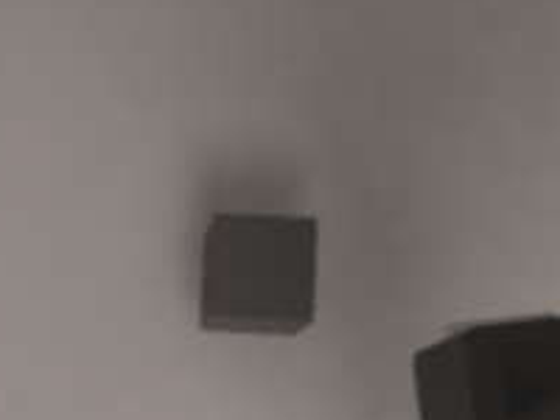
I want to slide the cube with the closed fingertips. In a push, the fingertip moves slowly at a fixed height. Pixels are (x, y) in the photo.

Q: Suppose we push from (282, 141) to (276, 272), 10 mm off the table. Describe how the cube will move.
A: It slides, and turns clockwise by about 25° (seen from above).
